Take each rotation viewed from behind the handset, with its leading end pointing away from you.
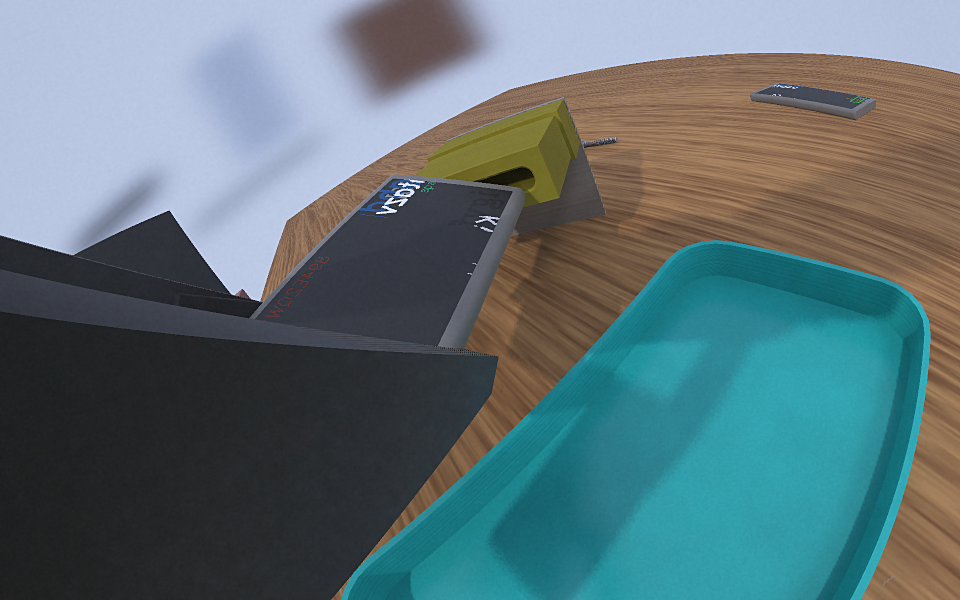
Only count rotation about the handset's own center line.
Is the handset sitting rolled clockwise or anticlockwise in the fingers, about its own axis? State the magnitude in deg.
Clockwise, 2 degrees
